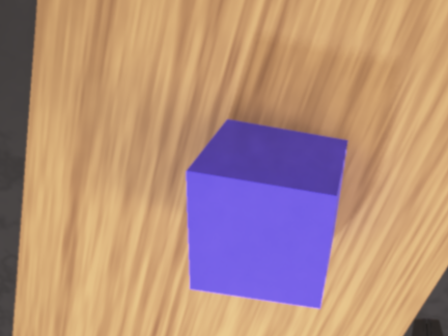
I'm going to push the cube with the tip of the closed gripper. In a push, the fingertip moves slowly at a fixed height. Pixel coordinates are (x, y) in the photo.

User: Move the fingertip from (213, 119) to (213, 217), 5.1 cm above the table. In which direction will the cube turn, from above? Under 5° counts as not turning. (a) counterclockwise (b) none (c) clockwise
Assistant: a
